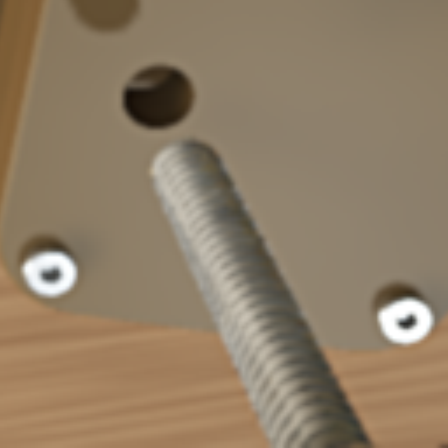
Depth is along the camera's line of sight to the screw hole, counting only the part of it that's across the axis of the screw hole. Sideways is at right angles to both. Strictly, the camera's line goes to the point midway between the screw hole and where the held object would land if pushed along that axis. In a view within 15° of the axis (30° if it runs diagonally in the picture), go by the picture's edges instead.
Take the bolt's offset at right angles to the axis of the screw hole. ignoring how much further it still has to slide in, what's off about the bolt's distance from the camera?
it's too close
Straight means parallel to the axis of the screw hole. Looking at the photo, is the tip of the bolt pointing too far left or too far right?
It's pointing too far left.
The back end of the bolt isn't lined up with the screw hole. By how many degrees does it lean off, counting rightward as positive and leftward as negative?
+2°
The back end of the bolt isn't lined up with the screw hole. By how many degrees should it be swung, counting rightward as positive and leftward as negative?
-2°
